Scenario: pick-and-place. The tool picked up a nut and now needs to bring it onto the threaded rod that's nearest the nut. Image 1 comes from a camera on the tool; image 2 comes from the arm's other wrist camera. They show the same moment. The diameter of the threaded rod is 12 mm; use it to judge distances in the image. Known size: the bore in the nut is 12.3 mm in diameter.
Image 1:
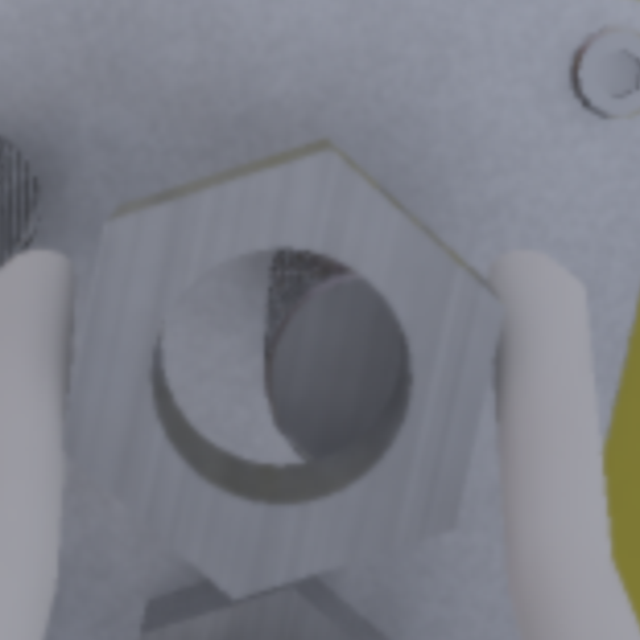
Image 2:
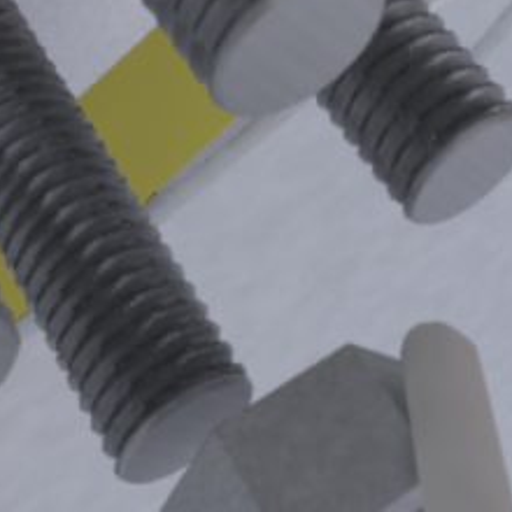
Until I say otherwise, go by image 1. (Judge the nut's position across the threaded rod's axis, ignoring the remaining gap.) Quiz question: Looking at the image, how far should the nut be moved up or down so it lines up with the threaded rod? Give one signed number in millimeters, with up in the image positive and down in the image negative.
-2 mm
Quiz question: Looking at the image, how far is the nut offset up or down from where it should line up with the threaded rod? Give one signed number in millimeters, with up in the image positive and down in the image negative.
+2 mm
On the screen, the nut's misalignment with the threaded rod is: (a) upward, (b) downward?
(a) upward
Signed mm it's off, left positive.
5 mm
